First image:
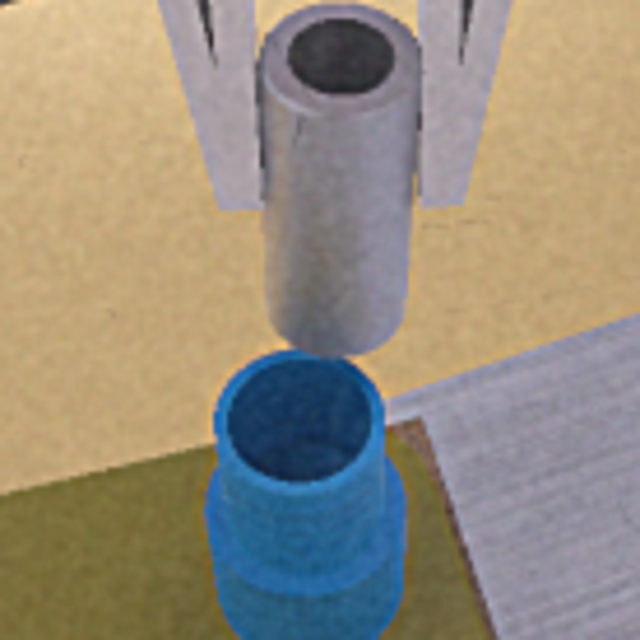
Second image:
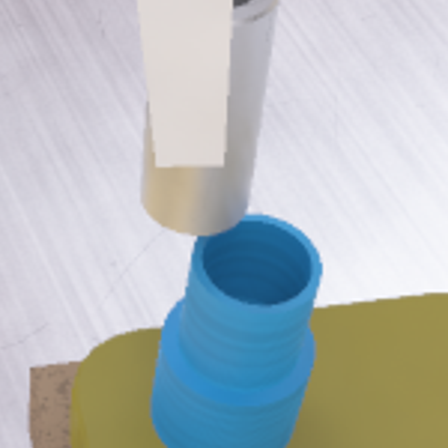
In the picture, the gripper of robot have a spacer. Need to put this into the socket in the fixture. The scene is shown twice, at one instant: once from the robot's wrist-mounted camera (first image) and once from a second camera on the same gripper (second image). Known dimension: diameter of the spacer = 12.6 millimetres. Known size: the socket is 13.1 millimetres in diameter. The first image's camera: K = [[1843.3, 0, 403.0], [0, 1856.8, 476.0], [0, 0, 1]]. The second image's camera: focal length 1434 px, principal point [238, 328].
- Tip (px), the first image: [335, 301]
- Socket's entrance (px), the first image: [299, 420]
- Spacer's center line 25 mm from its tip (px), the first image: [340, 100]
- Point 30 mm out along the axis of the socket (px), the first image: [285, 208]
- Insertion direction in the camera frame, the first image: [-0.01, 0.51, 0.86]
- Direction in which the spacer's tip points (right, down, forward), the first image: [-0.05, 0.54, 0.84]
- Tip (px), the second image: [194, 195]
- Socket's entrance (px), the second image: [257, 262]
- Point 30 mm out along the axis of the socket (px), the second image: [301, 69]
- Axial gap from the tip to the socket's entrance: 7 mm
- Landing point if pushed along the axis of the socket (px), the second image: [188, 234]
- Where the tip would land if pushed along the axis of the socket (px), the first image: [337, 343]
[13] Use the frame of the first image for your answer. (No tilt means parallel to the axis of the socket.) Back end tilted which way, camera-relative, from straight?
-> Away from the camera.
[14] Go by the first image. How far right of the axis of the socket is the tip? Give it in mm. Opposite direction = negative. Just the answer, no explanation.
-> +4
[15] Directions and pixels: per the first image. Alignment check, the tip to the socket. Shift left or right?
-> Left
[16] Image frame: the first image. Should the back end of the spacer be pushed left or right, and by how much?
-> Left, 2.0°
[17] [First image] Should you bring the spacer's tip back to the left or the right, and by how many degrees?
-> The right, 2.0°
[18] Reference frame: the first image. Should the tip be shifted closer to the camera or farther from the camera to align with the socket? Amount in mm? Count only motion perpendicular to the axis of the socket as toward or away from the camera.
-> Closer, 8 mm
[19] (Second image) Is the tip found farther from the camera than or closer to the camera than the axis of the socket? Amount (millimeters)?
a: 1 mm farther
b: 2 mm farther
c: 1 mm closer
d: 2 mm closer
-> b
